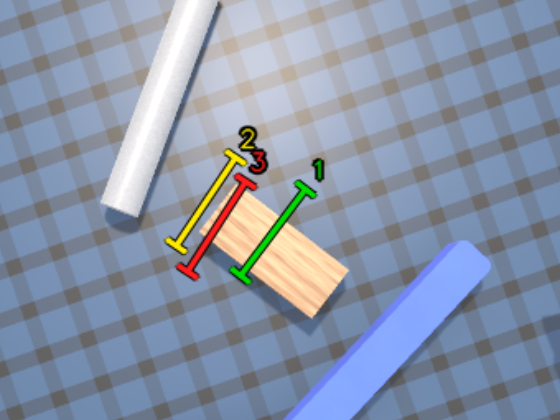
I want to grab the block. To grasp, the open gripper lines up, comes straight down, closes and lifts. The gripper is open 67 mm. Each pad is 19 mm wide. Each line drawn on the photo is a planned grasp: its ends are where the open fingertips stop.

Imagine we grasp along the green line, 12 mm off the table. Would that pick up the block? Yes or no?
Yes
